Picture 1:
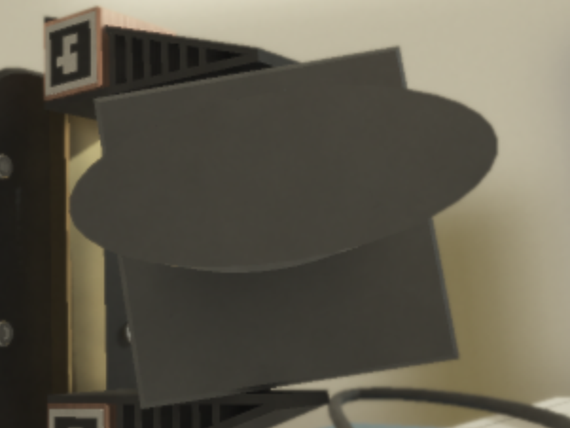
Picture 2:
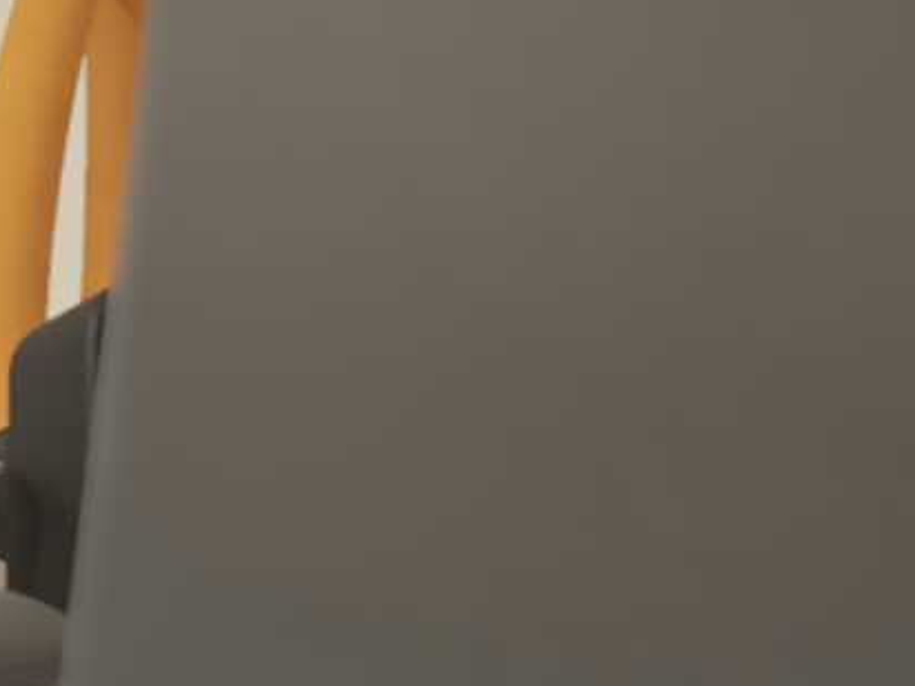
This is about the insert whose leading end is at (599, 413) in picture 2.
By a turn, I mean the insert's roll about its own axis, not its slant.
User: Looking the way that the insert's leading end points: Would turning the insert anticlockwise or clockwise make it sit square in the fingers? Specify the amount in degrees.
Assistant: anticlockwise, 7 deg
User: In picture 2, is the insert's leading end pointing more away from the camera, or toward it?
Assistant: away
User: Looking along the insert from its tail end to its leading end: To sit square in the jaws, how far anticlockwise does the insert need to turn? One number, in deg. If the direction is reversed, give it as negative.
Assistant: 7
